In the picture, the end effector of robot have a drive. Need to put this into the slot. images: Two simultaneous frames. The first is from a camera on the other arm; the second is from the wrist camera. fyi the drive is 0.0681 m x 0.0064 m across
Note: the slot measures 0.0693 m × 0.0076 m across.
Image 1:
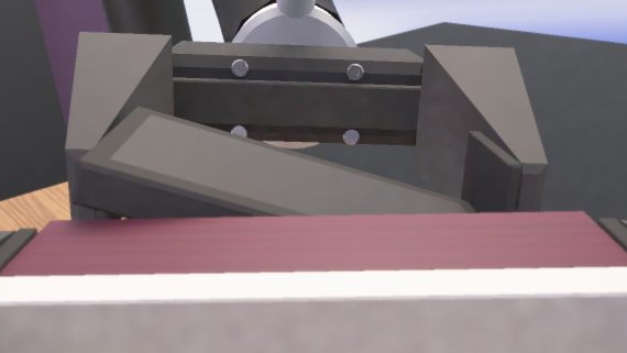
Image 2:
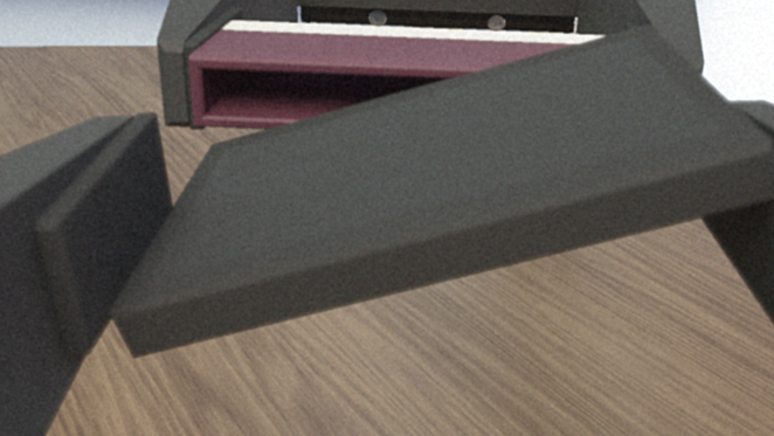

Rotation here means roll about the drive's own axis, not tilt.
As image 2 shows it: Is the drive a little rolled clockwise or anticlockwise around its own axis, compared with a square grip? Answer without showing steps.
Anticlockwise
